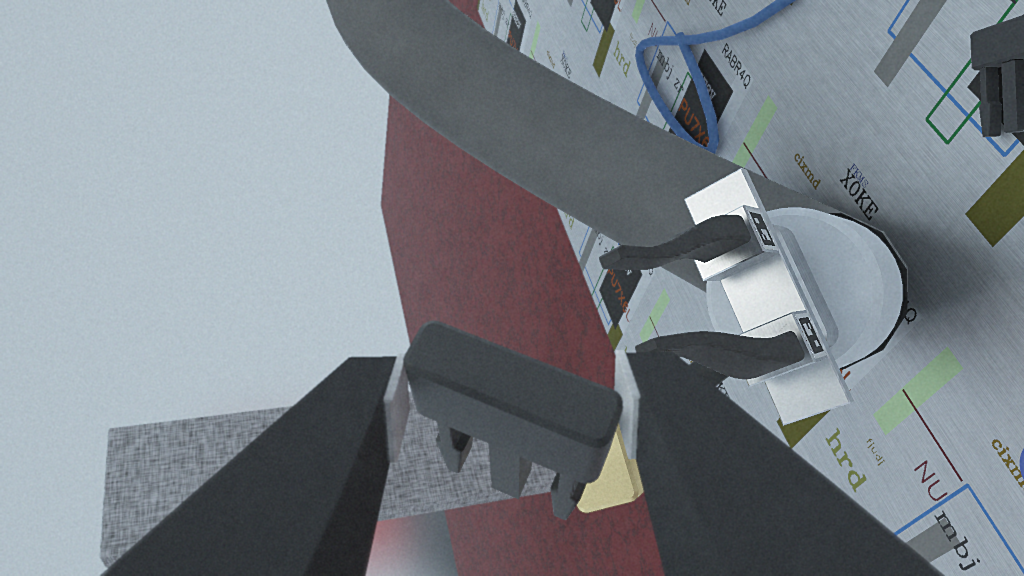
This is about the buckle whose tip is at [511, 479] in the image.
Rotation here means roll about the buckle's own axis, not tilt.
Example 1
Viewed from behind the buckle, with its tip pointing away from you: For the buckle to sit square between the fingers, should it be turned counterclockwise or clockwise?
counterclockwise
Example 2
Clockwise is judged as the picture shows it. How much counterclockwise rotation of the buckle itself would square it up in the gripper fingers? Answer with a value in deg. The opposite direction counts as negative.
25
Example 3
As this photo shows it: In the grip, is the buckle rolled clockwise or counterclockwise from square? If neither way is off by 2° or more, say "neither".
clockwise
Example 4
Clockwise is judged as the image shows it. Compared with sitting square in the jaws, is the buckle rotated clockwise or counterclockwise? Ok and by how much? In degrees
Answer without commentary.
clockwise, 25°
